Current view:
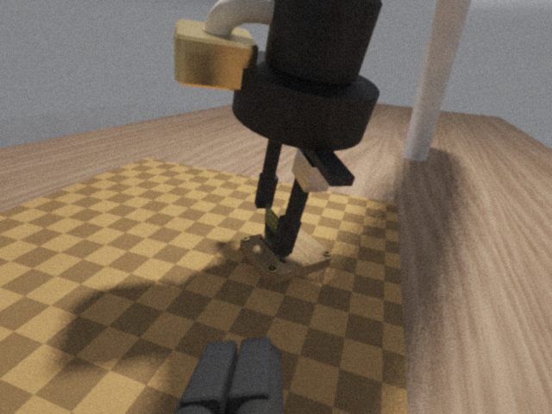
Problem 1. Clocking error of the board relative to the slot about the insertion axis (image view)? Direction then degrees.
CW 11.1 deg
